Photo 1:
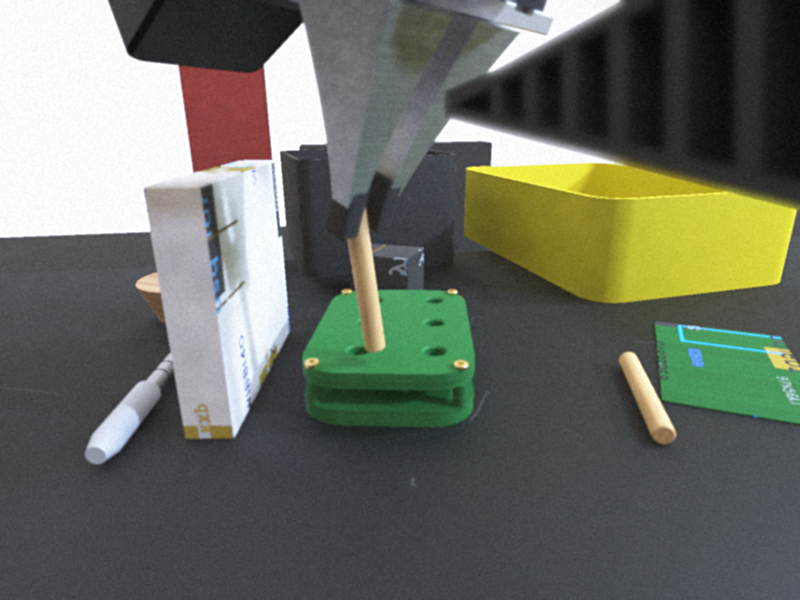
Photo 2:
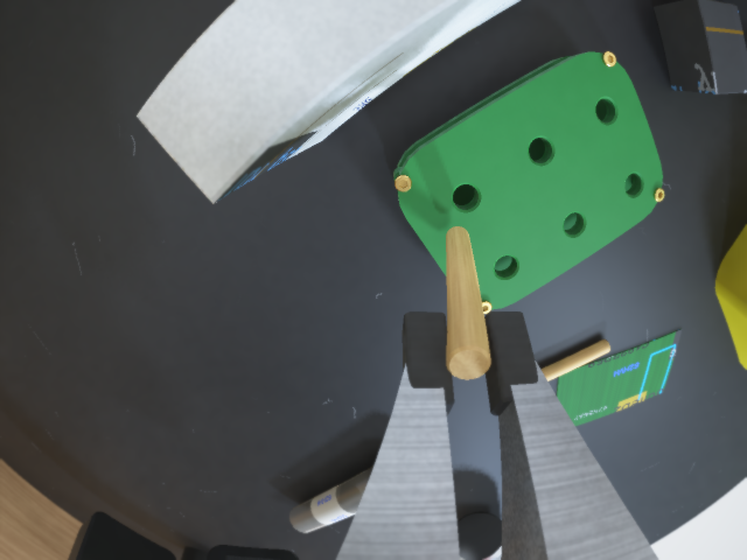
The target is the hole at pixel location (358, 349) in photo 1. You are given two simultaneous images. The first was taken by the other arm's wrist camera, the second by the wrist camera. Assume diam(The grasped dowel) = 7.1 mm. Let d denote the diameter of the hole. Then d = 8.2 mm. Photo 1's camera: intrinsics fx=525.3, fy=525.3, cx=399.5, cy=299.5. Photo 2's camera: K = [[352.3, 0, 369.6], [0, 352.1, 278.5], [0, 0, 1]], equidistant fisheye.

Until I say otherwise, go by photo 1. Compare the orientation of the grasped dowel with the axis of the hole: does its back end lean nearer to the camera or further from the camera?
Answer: nearer
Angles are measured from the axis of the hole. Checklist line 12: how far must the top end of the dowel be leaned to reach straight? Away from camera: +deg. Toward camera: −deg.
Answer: 6°
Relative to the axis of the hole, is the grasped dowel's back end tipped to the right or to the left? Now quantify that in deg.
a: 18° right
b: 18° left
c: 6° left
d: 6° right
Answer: c
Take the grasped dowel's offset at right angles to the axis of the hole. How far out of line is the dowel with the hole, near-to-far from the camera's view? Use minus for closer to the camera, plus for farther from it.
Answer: -9.5 mm
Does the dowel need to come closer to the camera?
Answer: No.
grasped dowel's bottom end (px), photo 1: (375, 347)
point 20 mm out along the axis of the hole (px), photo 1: (356, 298)
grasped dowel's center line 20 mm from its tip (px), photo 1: (367, 296)
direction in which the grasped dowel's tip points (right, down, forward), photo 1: [0.11, 0.89, 0.43]
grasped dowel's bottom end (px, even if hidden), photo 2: (457, 237)
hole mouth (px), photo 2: (466, 197)
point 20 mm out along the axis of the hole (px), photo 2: (483, 217)
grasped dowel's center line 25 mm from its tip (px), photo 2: (461, 273)
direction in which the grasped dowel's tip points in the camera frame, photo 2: [0.19, -0.45, 0.87]
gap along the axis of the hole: 4.8 mm
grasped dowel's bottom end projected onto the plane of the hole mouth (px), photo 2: (454, 231)
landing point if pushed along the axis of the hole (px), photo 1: (375, 360)
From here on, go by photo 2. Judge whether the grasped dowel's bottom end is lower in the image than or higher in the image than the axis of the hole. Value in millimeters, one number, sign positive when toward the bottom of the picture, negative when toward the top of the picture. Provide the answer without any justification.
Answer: 11.0
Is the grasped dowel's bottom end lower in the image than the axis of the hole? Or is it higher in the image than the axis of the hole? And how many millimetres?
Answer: lower, 11.0 mm
